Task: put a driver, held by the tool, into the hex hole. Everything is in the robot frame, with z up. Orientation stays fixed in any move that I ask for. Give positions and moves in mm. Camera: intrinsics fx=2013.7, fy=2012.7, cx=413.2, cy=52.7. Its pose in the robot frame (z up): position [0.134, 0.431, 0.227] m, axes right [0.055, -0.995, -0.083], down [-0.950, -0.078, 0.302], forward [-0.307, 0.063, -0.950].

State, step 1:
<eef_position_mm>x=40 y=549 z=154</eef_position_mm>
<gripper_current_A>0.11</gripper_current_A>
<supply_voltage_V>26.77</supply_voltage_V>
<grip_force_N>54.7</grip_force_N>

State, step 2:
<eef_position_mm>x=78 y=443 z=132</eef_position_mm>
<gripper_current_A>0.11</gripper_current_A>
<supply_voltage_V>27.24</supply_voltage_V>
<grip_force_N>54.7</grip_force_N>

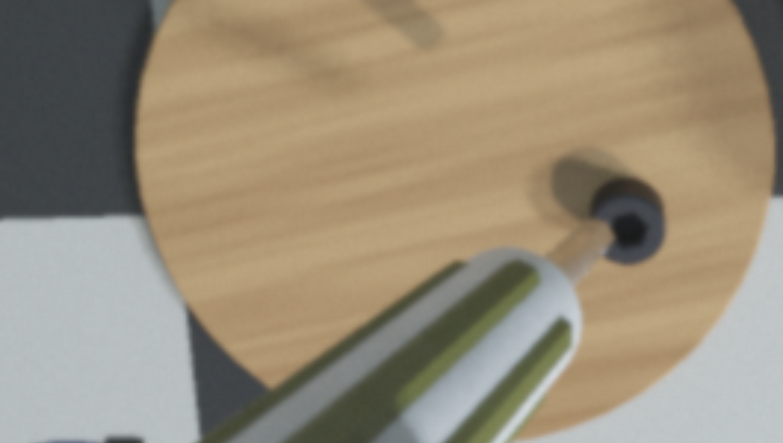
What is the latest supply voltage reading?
27.24 V
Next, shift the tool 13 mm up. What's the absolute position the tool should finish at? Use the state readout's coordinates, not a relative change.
x=78 y=443 z=145
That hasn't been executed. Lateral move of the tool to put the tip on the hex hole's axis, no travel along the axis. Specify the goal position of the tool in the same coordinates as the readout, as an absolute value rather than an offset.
x=72 y=439 z=132
